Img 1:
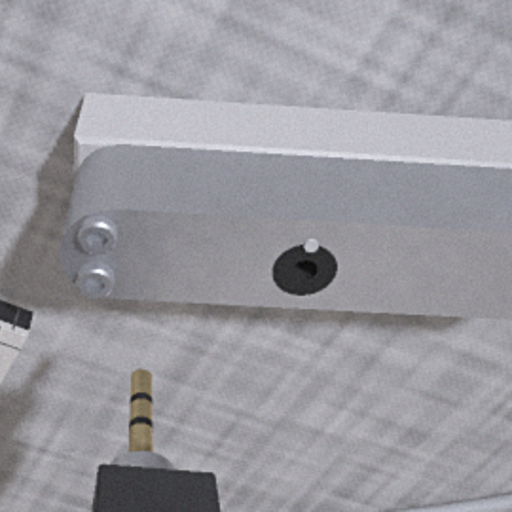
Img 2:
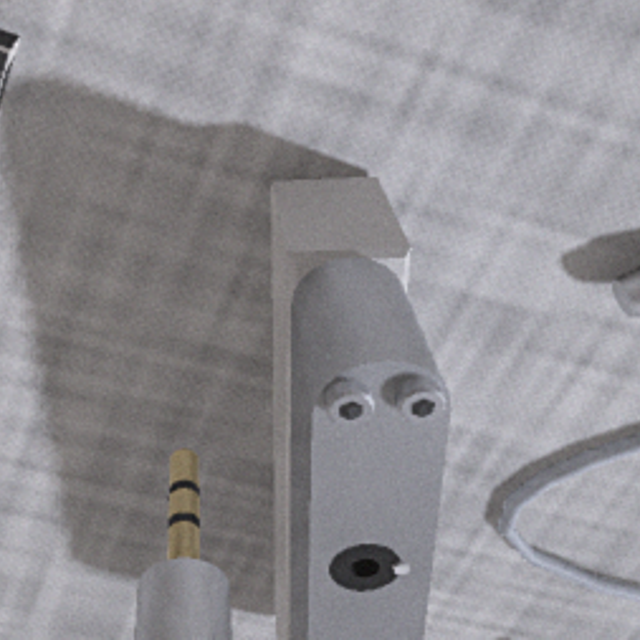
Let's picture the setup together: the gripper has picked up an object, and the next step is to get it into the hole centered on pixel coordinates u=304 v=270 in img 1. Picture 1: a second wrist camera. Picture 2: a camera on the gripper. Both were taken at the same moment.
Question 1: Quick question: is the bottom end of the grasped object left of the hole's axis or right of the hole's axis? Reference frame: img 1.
Left
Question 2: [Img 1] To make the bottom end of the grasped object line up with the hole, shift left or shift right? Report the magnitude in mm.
Right, 27 mm
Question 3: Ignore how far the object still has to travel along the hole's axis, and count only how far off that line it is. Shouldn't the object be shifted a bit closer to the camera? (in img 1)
Yes
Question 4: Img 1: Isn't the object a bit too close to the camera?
No
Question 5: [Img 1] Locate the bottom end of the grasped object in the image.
(141, 373)
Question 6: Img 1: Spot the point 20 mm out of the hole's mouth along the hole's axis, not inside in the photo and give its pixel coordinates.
(360, 410)
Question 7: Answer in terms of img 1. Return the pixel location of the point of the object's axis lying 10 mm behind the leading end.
(140, 441)
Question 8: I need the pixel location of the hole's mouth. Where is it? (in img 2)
(365, 567)
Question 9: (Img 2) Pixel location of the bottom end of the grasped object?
(184, 455)
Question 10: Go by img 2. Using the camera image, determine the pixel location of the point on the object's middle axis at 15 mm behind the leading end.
(183, 600)
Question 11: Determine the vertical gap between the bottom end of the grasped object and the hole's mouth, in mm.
0 mm
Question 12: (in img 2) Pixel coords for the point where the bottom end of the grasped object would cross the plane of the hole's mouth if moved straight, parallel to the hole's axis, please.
(184, 454)
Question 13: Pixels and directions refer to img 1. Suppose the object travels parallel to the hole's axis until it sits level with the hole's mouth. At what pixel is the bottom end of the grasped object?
(141, 373)
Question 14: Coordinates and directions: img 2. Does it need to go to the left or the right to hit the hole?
right
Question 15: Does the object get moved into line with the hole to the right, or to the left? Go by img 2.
right
